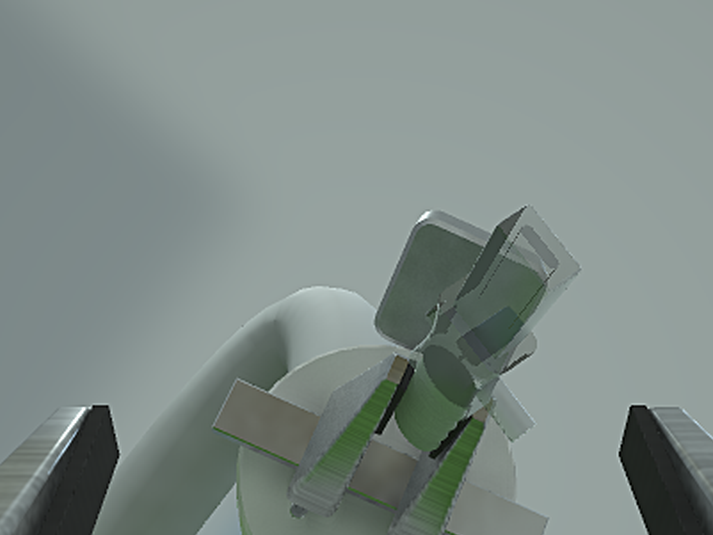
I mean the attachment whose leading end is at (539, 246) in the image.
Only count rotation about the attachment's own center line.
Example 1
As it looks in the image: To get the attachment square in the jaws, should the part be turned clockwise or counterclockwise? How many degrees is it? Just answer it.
Counterclockwise, 30°

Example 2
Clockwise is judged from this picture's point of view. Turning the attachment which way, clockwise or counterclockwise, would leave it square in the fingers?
Counterclockwise

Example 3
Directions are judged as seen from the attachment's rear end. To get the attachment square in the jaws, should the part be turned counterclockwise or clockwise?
Clockwise

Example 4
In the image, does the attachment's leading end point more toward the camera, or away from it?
Toward
